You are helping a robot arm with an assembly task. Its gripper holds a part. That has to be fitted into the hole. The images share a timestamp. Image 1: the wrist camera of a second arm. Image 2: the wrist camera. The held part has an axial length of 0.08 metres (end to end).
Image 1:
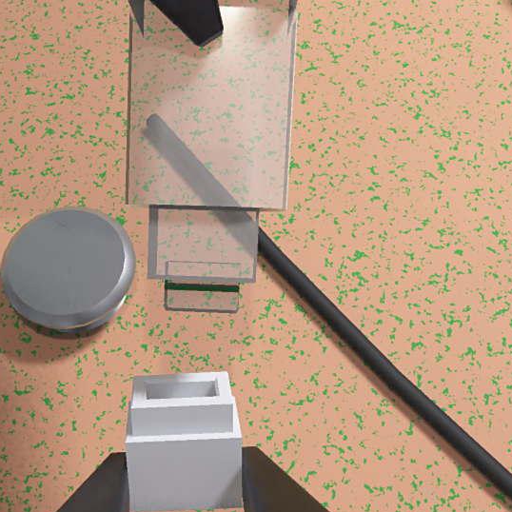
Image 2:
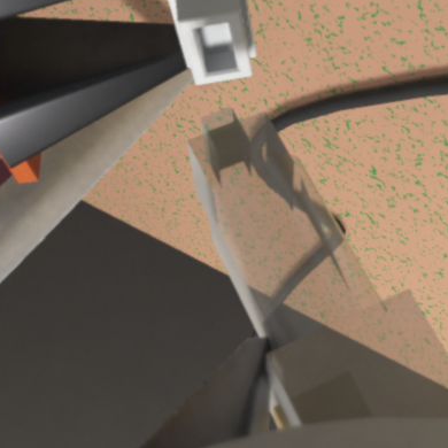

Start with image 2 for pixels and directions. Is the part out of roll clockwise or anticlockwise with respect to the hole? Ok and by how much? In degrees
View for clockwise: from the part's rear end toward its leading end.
clockwise, 5°

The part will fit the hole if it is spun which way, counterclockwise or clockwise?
counterclockwise

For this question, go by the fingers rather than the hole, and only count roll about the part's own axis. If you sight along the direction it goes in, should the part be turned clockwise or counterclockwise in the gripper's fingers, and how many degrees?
Counterclockwise, 7 degrees

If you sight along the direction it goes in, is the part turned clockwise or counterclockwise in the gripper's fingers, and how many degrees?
Clockwise, 7 degrees

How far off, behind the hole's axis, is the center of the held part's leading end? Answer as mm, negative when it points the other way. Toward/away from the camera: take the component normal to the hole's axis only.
4.7

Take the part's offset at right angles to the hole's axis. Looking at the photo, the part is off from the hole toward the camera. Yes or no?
No

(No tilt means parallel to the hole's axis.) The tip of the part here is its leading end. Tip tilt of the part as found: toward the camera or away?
As found, the tip is tilted 3° toward the camera.

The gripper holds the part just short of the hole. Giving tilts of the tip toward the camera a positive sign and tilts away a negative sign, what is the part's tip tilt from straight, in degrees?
+3°

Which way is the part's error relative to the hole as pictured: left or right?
Left

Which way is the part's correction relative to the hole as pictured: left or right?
Right

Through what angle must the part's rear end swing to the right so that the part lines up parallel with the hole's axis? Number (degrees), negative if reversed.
-17

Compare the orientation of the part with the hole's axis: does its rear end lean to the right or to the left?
right
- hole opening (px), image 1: [180, 387]
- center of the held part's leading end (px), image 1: [201, 310]
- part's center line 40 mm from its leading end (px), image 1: [210, 89]
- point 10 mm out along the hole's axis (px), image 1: [178, 343]
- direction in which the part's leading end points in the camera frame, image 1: [-0.03, 0.99, 0.14]
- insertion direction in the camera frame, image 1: [0.05, 0.90, 0.42]
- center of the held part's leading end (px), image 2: [217, 131]
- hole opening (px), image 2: [217, 50]
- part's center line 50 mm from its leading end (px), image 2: [328, 340]
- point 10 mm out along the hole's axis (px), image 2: [221, 86]
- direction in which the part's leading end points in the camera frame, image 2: [-0.45, -0.76, 0.46]
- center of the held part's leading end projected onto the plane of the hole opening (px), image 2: [209, 67]
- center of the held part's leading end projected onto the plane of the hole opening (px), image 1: [204, 392]
